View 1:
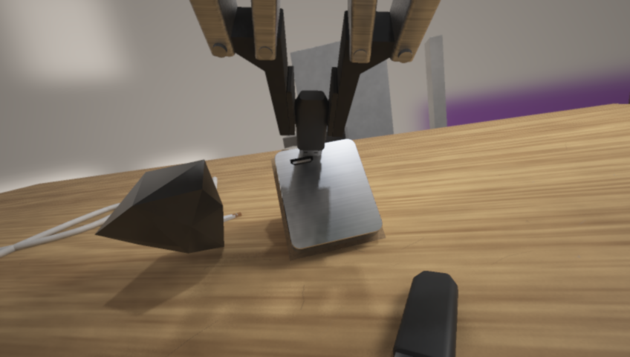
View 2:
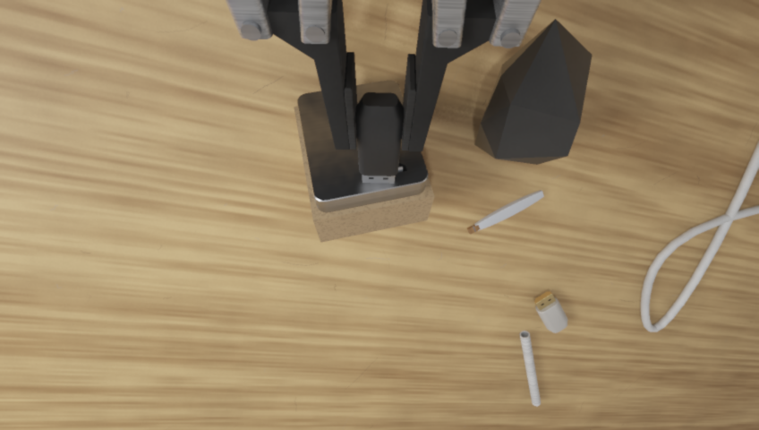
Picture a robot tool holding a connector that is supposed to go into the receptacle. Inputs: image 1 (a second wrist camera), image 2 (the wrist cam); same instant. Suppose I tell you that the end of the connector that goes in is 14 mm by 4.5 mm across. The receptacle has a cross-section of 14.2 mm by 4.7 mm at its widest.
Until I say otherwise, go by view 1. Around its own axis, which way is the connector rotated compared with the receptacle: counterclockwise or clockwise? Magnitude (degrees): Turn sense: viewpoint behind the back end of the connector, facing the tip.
clockwise, 14.0 deg
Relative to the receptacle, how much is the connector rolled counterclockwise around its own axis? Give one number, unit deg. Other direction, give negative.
-14.0
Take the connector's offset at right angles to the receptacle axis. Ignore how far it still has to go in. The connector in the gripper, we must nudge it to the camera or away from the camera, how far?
To the camera, 5.3 mm.
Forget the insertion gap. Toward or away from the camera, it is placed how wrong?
Too far away from the camera
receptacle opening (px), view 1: [301, 160]
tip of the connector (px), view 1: [310, 152]
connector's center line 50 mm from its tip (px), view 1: [312, 96]
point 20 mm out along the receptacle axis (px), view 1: [301, 142]
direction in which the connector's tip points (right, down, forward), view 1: [-0.03, 0.43, 0.90]
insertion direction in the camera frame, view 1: [-0.03, 0.43, 0.90]
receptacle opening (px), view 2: [390, 169]
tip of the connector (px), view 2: [378, 178]
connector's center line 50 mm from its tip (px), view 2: [380, 100]
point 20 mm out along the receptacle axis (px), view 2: [392, 142]
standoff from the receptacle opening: 0.5 mm
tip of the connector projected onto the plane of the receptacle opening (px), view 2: [378, 179]
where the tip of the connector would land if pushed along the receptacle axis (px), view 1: [310, 153]
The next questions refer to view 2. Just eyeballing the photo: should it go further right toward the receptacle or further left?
It should go further right.
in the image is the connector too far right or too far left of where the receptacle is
too far left
